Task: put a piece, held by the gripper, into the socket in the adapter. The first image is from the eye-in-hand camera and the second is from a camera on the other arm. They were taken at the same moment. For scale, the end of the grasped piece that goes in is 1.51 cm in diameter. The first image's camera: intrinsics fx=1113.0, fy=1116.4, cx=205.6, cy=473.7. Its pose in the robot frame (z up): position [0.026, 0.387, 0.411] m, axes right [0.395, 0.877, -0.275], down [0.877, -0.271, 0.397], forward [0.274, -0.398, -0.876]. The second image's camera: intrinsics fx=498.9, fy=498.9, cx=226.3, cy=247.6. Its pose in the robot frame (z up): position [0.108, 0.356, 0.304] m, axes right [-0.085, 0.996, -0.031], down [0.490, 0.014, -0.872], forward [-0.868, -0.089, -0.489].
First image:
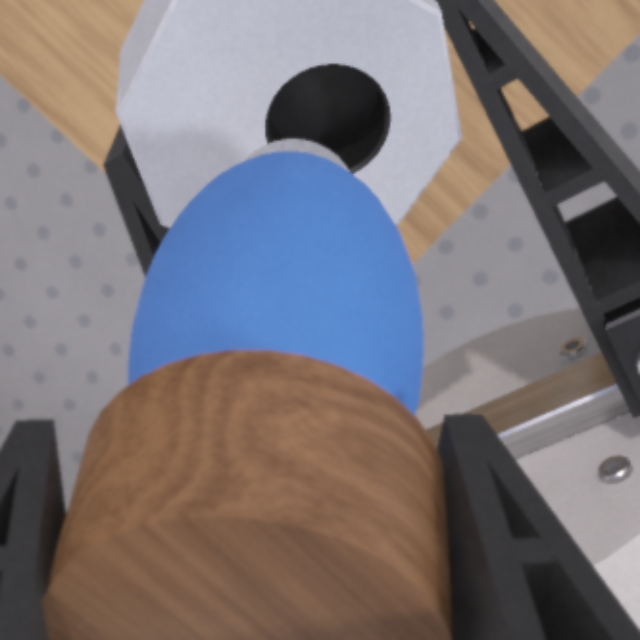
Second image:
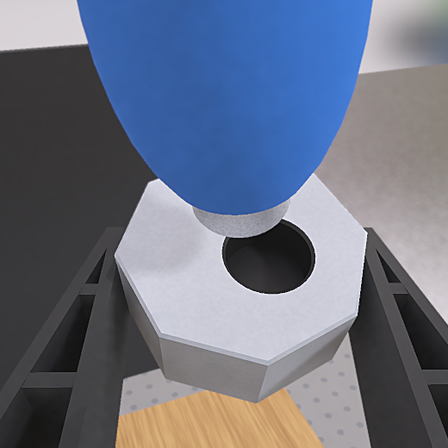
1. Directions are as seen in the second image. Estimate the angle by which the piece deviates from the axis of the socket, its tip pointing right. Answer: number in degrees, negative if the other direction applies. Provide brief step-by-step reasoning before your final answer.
Tip at (240,202)
20 mm back along its center line: (232,90)
If it were straight, that would be at (252,96)
The difference has a component of 20.9 px left
At about 8.12 px/mm, that's 20.9 / 8.12 = 2.6 mm
Its back end leans asin(2.6 / 20) = 7° that way, so its tip points right
So: 7

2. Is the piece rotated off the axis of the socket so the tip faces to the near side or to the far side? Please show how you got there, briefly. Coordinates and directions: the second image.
Tip at (240,202)
20 mm back along its center line: (232,90)
If it were straight, that would be at (252,96)
The difference has a component of 4.7 px to the far side
At about 5.28 px/mm, that's 4.7 / 5.28 = 0.9 mm
Its back end leans asin(0.9 / 20) = 3° that way, so its tip points to the near side
So: near side

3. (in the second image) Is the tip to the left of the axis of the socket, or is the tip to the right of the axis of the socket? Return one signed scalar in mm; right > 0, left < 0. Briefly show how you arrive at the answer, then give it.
Tip at (240,202), socket at (268,253)
Gap along the axis ≈ 12.7 mm
Pushed straight in, it lands at (235,248)
Its miss has a component of 33.3 px left
Scale that way ≈ 5.7 px/mm
Offset = 33.3 / 5.7 = 5.8 mm
So: -5.8
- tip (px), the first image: (293,192)
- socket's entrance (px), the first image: (327,124)
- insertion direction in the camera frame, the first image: [-0.02, -0.70, 0.71]
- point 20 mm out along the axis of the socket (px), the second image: (284,174)
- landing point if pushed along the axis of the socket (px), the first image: (285,141)
